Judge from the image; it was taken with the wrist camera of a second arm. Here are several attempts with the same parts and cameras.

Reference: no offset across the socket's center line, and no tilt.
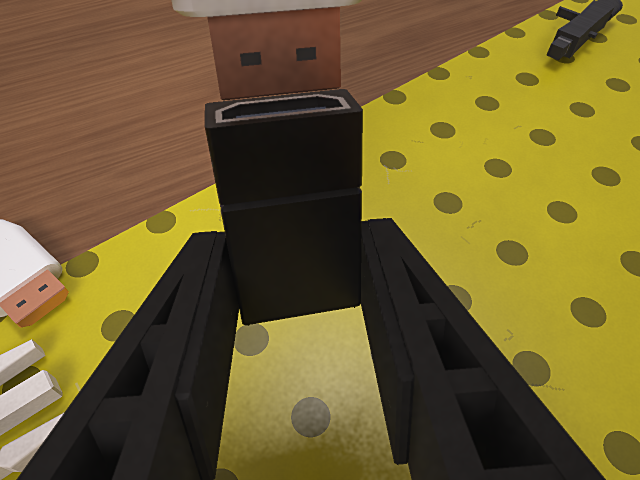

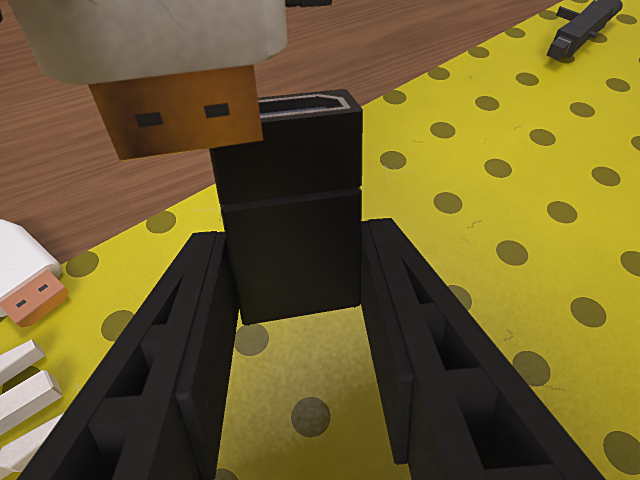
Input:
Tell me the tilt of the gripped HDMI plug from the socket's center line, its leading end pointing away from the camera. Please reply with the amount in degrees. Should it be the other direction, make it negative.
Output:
13

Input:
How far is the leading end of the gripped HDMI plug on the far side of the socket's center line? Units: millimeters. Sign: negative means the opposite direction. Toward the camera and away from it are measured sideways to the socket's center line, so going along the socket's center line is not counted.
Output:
-9.2

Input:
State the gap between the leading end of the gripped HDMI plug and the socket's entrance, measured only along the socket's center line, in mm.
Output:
0.8

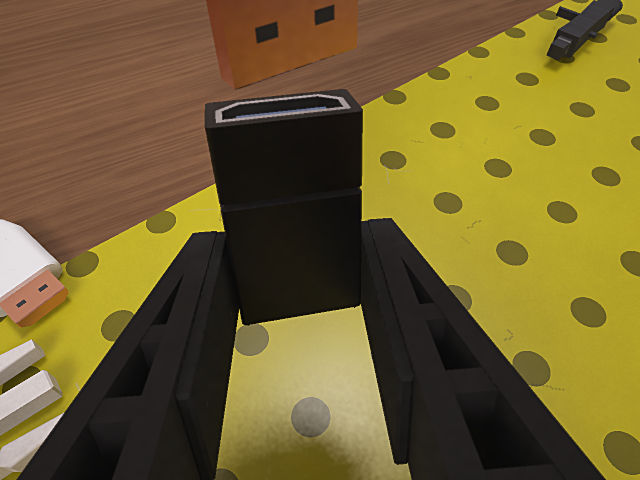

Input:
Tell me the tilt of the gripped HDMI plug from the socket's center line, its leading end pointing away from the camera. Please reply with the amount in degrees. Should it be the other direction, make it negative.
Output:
11

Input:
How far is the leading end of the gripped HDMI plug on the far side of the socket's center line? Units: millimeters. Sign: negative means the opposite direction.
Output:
-8.2

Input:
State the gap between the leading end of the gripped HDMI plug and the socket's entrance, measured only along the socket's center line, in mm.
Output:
7.3

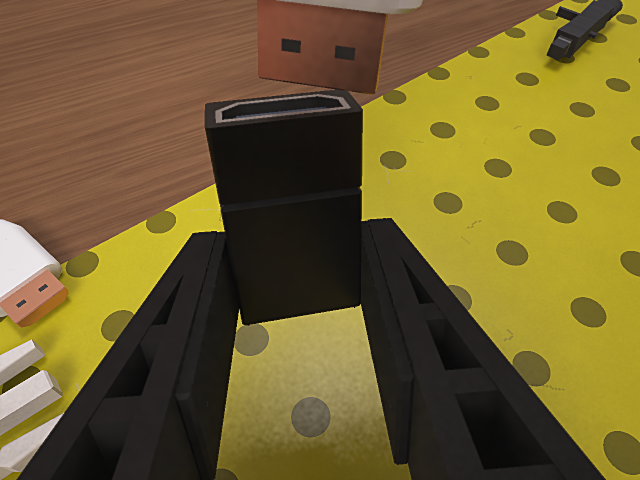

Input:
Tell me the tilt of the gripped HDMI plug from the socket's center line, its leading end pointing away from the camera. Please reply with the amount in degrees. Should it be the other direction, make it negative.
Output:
4

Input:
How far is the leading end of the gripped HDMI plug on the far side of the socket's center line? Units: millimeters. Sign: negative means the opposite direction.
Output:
0.8

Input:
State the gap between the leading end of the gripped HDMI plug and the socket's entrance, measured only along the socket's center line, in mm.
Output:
2.6

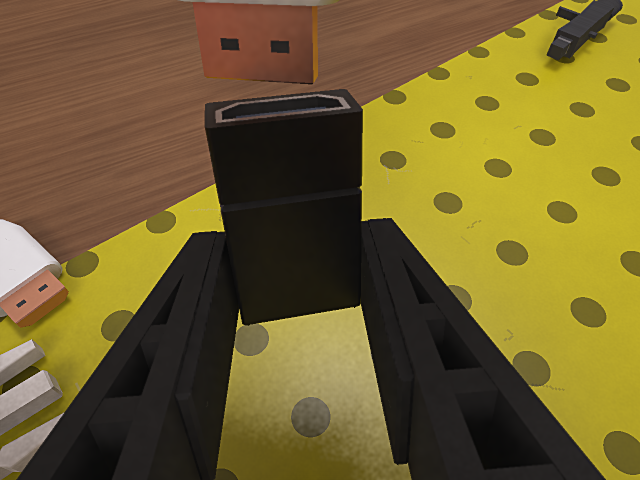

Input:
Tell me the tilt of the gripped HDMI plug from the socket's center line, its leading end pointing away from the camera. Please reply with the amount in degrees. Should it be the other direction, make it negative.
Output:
3

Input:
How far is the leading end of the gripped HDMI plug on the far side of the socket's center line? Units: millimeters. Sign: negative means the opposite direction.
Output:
4.7

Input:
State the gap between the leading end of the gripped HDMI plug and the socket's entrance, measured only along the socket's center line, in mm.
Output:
2.6

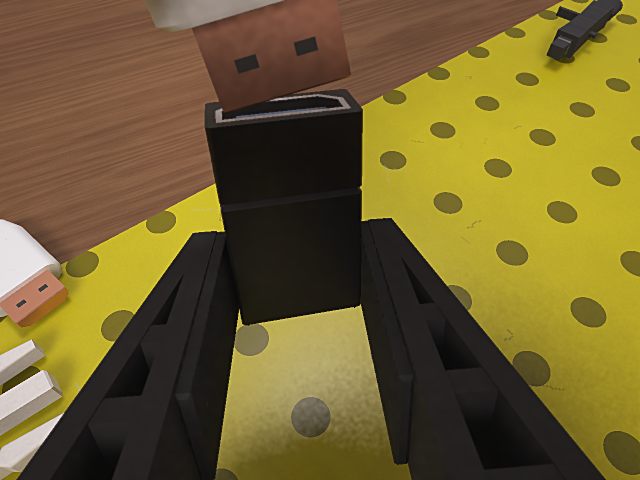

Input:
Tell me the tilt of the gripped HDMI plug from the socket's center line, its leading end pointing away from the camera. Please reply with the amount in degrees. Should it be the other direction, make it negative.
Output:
1

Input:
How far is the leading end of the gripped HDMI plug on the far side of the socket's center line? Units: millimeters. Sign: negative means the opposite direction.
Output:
-5.0

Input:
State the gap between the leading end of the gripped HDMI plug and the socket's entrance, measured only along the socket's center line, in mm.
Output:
3.6

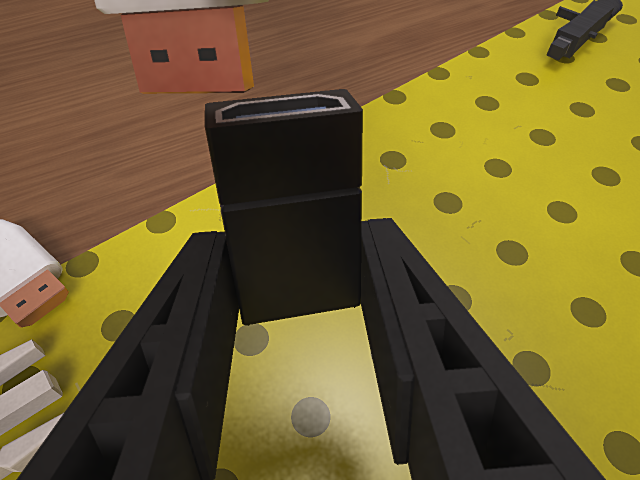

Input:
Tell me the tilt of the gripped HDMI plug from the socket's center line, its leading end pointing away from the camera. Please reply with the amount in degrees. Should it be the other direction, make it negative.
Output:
-6

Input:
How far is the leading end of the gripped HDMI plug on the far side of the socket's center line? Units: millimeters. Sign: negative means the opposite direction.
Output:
2.9

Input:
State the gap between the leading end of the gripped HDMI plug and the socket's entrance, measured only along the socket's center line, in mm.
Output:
2.2

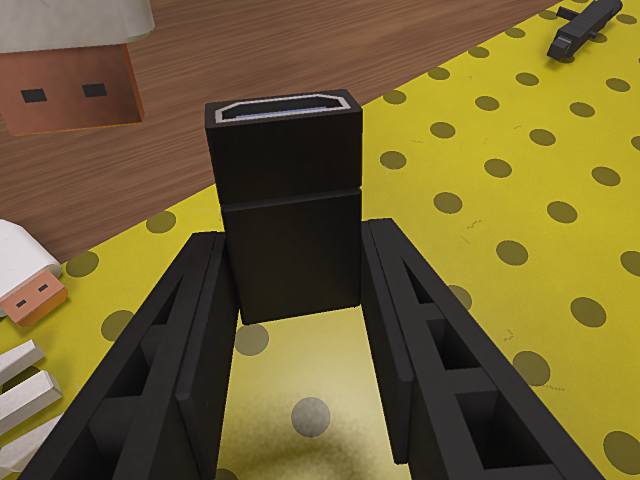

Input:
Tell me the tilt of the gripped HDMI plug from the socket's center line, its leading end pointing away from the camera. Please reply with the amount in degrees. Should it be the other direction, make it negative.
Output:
2

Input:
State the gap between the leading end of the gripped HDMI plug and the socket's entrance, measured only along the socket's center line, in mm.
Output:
0.4
